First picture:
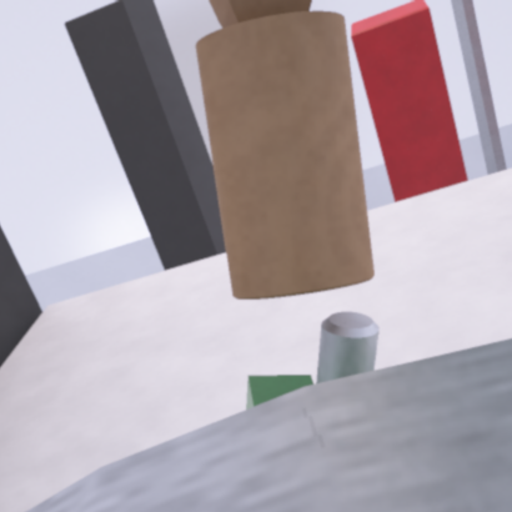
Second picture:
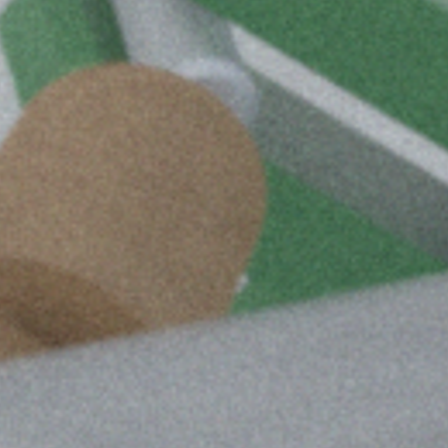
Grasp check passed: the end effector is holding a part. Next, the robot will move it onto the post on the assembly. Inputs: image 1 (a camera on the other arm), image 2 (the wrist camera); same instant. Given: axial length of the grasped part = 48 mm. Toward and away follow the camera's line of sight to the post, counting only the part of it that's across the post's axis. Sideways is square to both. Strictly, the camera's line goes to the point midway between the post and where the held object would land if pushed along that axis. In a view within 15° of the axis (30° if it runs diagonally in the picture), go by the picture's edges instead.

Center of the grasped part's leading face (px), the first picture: (303, 287)
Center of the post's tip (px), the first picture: (350, 319)
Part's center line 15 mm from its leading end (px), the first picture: (282, 132)
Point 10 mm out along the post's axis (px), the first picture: (361, 220)
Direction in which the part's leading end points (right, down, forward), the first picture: [0.15, 0.97, 0.18]
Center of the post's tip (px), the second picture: (205, 113)
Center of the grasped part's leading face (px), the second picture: (131, 186)
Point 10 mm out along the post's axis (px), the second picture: (235, 196)
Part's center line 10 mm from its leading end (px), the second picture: (89, 266)
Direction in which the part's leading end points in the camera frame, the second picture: [0.37, -0.47, 0.80]
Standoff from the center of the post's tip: 0.27 cm
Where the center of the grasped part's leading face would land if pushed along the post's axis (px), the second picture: (125, 164)
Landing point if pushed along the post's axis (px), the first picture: (301, 313)

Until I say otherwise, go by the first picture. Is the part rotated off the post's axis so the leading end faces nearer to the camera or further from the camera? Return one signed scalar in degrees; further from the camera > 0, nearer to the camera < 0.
-14

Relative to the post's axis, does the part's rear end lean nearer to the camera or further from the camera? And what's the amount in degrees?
14° further

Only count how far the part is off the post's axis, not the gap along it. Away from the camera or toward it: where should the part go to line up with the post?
Toward it

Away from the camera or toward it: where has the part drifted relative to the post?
Away from it

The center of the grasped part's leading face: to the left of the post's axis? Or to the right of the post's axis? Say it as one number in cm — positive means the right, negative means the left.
-0.49

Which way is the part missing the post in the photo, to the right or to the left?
It's missing it to the left.

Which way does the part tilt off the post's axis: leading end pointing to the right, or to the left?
Right
